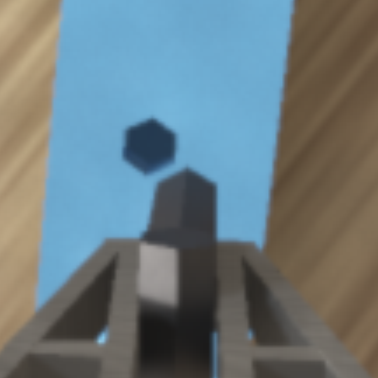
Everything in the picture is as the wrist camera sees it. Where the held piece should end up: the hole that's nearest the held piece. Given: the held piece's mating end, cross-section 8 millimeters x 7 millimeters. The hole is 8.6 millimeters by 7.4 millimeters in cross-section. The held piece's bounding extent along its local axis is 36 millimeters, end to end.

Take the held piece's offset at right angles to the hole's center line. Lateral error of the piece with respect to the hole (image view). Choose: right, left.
Right
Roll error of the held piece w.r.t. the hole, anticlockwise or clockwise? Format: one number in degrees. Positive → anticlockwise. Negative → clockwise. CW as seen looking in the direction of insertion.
5
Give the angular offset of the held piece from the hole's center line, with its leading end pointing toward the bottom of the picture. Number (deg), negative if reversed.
-2
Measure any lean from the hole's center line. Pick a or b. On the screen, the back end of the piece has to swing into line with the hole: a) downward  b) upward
b
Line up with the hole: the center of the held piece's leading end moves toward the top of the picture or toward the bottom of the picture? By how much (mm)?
Up, 0.6 mm
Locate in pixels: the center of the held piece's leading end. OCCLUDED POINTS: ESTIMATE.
[186, 199]
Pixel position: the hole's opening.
[149, 146]
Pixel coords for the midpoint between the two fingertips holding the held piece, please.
[179, 266]
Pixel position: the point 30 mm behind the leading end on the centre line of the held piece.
[178, 274]
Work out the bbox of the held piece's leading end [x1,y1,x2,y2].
[160, 172, 212, 226]
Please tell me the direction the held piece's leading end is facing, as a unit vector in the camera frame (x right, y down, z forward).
[0.04, -0.30, 0.95]
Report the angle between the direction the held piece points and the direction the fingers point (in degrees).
7°
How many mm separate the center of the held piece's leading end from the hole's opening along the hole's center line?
Unclear from nearly end-on: about 23 to 43 mm. A side view would settle it.
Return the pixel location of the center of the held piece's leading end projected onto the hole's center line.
[139, 194]
